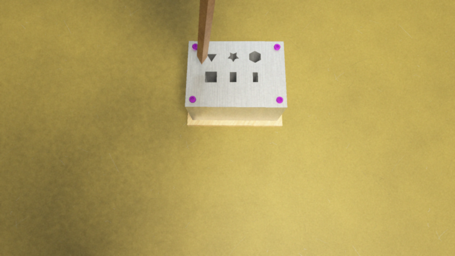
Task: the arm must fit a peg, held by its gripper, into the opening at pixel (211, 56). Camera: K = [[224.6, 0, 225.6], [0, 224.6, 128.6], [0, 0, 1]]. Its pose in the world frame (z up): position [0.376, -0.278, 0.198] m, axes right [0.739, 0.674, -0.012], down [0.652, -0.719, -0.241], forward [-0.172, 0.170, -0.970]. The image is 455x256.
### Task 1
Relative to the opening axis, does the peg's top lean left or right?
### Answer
right

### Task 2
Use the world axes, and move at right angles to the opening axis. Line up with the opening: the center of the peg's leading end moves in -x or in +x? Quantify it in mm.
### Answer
0.6 mm -x

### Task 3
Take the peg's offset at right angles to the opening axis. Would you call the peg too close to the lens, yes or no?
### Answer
Yes

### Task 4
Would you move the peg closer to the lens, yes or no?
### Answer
No

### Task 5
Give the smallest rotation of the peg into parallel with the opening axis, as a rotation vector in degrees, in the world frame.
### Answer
[7, -7, 0]

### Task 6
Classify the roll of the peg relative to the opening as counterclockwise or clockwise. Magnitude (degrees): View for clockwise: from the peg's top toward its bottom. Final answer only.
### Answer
0 degrees

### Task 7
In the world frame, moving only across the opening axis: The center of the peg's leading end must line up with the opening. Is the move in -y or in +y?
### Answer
+y

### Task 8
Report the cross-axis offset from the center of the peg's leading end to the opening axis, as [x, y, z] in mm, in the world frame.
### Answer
[-0.6, 10.1, 0.0]

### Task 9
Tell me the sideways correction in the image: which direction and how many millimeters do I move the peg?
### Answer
Right, 7.7 mm

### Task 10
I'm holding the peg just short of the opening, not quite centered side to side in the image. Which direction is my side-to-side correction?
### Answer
Rightward.

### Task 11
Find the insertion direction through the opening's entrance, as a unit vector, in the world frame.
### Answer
[0.00, 0.00, -1.00]

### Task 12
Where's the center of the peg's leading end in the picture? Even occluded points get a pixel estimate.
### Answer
[201, 59]

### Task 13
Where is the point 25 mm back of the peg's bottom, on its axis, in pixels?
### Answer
[204, 38]

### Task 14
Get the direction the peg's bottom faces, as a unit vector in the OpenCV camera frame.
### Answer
[-0.16, 0.24, 0.96]

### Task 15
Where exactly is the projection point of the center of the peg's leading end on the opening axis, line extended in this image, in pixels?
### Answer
[210, 49]

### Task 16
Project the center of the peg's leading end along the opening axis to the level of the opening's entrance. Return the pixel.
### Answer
[203, 65]
